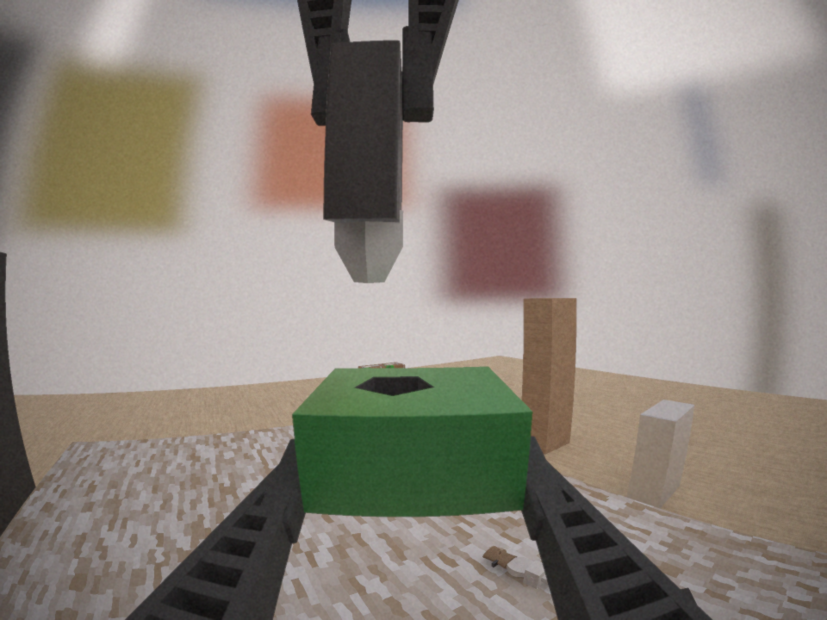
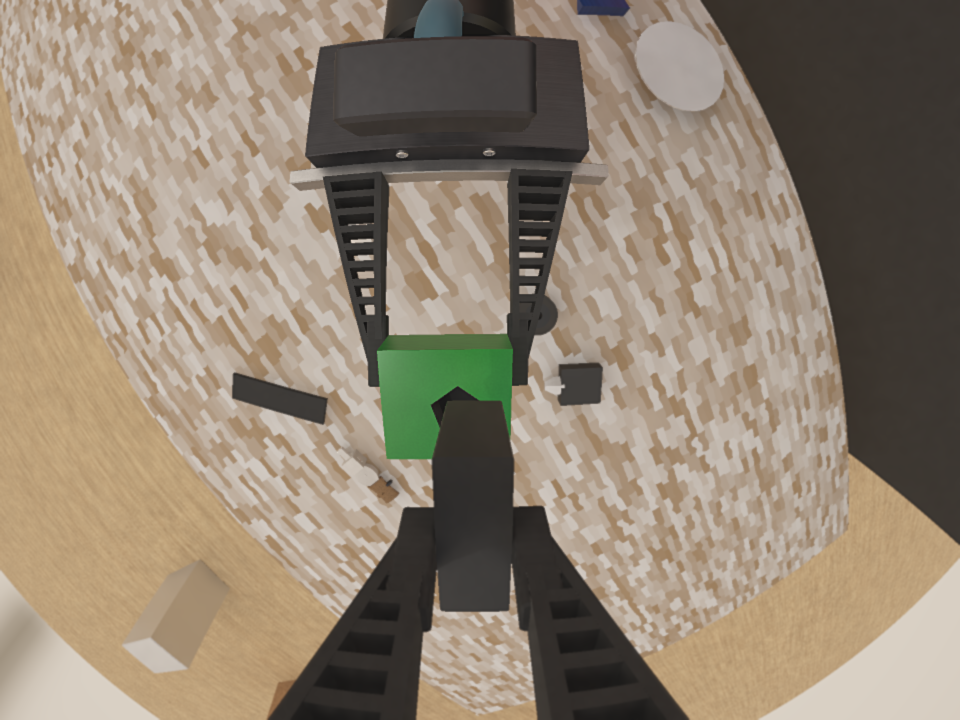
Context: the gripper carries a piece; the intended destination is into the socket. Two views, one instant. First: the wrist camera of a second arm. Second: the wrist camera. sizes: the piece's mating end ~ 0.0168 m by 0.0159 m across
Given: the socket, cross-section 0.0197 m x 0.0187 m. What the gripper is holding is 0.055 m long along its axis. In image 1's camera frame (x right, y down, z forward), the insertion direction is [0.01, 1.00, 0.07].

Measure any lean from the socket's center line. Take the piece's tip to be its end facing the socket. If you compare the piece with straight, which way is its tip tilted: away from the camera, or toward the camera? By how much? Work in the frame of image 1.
Away from the camera, 7.1 degrees
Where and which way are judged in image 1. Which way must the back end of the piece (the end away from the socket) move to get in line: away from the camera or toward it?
Away from the camera
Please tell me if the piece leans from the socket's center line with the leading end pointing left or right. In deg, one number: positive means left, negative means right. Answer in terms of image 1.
0.6
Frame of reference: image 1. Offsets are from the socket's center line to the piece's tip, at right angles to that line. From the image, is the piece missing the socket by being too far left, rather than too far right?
Yes
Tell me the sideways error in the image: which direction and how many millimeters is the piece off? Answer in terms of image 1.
Left, 6 mm
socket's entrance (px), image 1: (394, 384)
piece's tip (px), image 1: (369, 281)
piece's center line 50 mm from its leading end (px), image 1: (372, 90)
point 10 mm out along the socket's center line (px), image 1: (393, 346)
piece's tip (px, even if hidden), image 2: (475, 446)
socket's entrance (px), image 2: (458, 412)
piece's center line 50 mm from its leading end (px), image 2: (473, 531)
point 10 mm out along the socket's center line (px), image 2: (457, 424)
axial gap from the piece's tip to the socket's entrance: 26 mm
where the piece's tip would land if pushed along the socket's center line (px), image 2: (474, 413)
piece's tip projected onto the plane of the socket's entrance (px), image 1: (372, 384)
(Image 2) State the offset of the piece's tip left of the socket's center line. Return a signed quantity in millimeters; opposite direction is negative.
-6
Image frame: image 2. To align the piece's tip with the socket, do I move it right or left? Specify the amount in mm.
left, 6 mm
